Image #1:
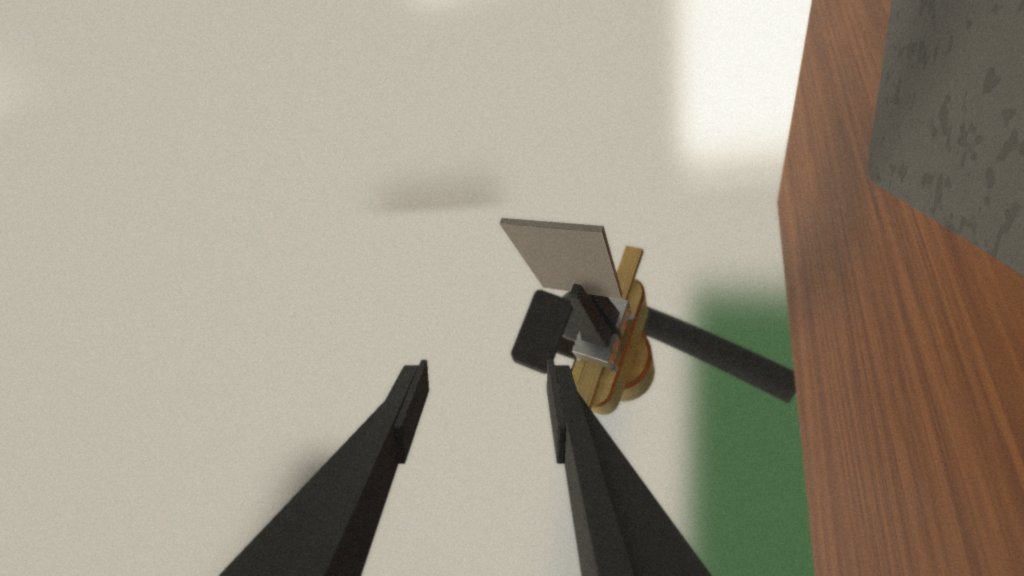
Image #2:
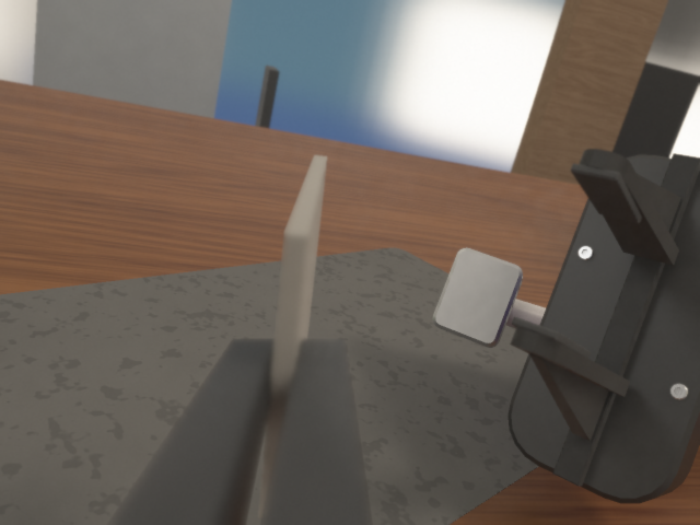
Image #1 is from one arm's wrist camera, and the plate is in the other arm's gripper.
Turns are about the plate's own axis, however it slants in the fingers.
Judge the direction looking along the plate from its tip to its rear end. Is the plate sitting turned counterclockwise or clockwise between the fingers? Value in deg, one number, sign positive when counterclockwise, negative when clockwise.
7

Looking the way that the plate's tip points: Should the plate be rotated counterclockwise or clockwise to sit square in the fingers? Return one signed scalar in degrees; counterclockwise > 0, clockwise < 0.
7

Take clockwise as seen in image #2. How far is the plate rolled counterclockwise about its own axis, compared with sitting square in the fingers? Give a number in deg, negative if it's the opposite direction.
-7

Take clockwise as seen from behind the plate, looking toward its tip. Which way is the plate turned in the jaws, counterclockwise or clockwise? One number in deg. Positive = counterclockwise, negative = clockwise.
-7
